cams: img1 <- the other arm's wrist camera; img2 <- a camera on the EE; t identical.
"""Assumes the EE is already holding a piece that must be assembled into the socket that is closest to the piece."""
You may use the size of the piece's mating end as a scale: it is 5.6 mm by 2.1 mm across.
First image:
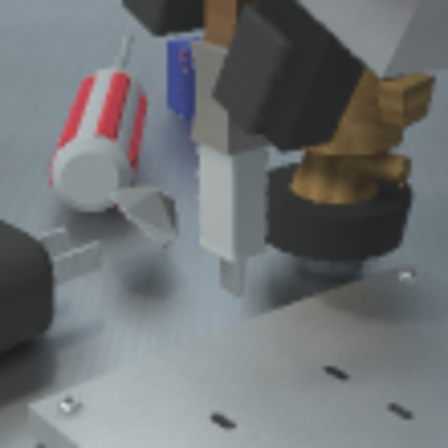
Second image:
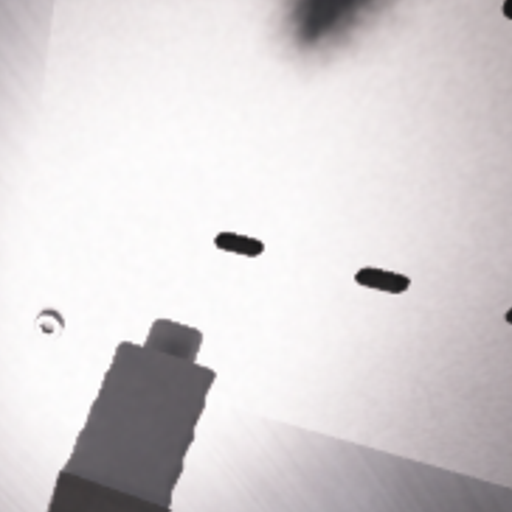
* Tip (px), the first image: [232, 290]
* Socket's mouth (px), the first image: [222, 421]
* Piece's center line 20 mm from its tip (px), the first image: [232, 177]
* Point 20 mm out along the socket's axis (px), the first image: [223, 318]
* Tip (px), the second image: [178, 330]
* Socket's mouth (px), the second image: [238, 244]
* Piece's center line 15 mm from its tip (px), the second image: [137, 432]
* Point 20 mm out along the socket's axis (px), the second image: [198, 352]
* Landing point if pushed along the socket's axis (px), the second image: [228, 205]
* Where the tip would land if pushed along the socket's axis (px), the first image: [231, 407]
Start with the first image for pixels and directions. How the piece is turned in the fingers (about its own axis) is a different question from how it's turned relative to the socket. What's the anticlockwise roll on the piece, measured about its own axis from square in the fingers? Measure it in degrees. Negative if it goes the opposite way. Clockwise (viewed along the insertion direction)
-2
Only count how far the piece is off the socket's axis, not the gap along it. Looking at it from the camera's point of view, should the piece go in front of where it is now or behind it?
front
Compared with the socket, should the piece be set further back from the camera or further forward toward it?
Further forward
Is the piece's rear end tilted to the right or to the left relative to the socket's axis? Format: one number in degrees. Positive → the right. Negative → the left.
-1
